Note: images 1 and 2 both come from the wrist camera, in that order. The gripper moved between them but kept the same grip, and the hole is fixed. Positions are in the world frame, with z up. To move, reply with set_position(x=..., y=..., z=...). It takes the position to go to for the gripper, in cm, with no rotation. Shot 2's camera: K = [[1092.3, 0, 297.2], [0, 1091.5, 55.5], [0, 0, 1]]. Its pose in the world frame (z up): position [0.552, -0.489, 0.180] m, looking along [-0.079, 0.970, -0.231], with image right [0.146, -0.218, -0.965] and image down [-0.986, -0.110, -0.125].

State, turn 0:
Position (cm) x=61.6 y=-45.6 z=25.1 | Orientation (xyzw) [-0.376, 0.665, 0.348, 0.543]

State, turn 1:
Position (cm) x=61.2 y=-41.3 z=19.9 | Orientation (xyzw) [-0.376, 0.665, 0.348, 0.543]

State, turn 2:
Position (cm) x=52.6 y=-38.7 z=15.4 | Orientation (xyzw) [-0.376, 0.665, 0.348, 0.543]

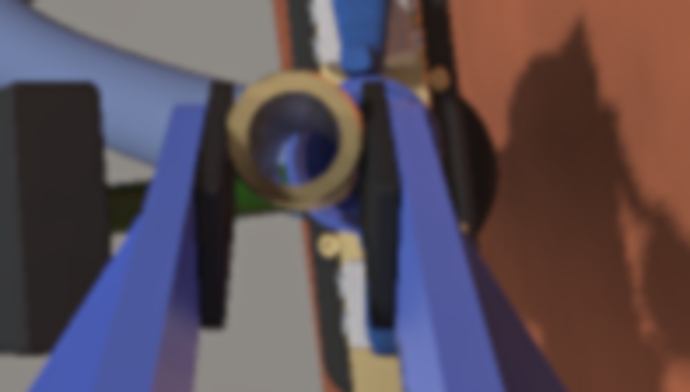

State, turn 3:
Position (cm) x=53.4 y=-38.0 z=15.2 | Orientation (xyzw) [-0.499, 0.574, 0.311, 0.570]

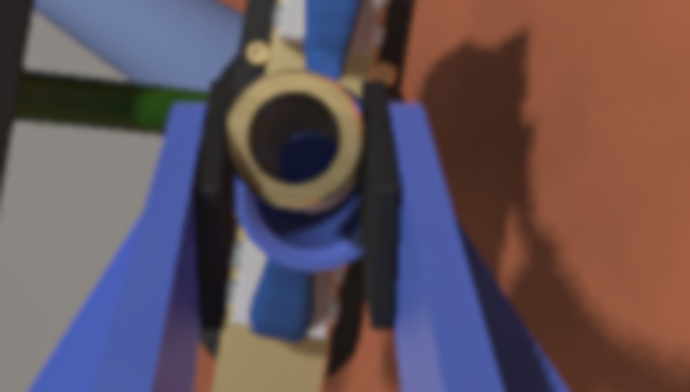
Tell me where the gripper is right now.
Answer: x=53.4 y=-38.0 z=15.2

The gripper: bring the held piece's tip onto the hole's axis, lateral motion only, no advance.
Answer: set_position(x=52.9, y=-38.0, z=15.1)

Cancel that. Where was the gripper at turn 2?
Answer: x=52.6 y=-38.7 z=15.4

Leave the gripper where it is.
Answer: set_position(x=53.4, y=-38.0, z=15.2)
